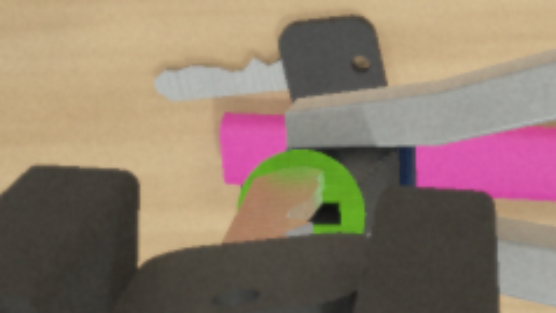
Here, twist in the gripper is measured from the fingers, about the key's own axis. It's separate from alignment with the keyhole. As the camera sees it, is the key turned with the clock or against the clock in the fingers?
against

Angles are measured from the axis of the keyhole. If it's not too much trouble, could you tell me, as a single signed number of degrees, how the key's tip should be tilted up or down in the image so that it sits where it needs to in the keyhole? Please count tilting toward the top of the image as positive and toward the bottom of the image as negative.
-6°

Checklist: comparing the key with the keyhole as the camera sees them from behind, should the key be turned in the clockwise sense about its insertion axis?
Yes

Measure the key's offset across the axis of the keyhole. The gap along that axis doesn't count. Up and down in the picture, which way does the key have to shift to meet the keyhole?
Down

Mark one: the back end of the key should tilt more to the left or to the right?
left

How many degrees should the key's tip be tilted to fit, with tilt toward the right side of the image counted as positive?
5°
